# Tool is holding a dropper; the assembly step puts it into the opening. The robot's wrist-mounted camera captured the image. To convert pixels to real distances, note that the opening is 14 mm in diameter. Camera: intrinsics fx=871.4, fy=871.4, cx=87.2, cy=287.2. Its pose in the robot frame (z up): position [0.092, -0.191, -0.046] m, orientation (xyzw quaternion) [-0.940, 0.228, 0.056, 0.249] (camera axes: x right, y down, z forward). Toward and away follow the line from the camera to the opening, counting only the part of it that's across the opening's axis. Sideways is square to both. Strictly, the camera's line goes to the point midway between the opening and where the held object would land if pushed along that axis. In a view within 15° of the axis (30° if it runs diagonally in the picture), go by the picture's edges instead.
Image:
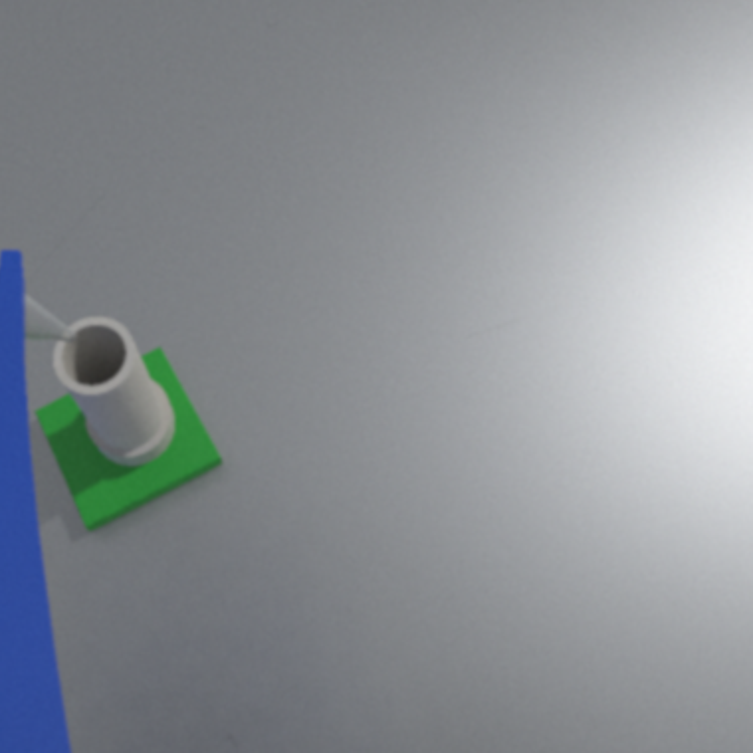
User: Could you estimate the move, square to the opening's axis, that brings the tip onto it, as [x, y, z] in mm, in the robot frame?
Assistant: [1.9, 4.0, 0.0]

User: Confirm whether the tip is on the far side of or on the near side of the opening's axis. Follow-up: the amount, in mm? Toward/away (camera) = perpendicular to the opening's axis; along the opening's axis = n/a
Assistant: near side, 3.8 mm

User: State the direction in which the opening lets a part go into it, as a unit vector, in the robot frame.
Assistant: [0.00, 0.00, -1.00]

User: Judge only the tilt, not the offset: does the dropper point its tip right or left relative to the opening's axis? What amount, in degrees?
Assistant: right, 13.0°

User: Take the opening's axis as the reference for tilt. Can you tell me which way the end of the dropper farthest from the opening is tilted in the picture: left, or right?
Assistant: Left

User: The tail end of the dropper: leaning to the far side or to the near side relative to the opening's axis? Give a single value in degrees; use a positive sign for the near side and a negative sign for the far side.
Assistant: 10.5

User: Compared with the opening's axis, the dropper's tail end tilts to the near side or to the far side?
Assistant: near side

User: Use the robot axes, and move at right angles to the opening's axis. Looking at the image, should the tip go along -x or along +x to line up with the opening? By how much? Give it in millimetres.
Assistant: +x, 1.9 mm
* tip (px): [70, 336]
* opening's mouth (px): [93, 354]
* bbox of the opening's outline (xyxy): [61, 324, 126, 385]
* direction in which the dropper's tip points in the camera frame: [0.32, 0.18, 0.93]
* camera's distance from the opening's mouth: 18.4 cm
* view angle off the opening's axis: 25.4°
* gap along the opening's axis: 20.2 mm
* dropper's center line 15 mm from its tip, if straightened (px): [50, 302]
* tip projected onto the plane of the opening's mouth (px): [93, 374]
